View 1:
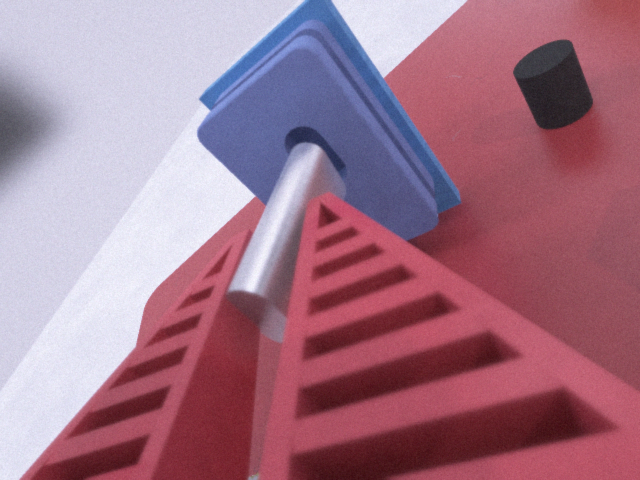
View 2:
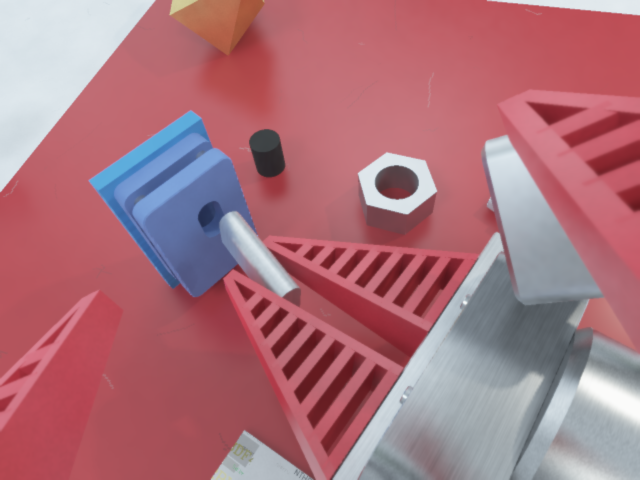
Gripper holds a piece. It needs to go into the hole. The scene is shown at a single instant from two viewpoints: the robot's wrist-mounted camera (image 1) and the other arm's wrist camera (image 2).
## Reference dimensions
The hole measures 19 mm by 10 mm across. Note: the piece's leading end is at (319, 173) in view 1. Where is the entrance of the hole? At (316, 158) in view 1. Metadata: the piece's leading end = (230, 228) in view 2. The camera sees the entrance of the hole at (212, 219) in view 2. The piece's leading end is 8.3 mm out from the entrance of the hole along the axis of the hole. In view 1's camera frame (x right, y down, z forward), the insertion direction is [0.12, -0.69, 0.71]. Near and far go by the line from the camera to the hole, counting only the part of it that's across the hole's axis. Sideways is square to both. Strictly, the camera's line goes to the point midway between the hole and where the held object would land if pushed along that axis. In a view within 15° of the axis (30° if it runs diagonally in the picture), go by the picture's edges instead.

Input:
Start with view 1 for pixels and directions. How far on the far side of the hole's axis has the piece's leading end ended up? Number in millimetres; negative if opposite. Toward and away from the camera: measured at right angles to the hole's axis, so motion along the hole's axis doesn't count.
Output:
-1.6

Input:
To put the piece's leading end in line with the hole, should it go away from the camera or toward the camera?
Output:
away

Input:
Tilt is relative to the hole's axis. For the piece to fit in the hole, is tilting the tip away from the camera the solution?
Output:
Yes

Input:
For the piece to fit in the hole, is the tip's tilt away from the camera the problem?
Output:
No

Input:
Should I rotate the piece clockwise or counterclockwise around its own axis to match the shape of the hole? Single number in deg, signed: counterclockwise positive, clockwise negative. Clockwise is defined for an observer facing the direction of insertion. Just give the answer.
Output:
+9

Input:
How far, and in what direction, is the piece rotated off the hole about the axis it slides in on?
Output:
9 degrees clockwise

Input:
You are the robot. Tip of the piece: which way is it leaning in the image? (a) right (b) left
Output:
a

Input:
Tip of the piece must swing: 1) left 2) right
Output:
1

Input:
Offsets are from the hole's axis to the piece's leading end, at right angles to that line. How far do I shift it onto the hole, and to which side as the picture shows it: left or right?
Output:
1.5 mm to the left

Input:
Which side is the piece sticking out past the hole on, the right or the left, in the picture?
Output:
right

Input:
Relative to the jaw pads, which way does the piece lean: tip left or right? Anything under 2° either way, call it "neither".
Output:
right
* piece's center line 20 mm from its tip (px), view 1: (295, 237)
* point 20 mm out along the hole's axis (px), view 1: (304, 209)
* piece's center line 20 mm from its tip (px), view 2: (259, 265)
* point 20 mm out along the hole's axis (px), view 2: (246, 250)
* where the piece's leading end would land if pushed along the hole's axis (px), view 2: (217, 216)
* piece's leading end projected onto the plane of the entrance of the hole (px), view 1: (323, 154)

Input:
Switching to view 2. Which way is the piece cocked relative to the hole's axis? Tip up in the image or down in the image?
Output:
up

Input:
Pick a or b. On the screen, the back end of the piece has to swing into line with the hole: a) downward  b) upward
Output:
b

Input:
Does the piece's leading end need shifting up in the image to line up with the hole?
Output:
no

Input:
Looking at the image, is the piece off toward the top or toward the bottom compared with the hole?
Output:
It's off toward the top of the image.
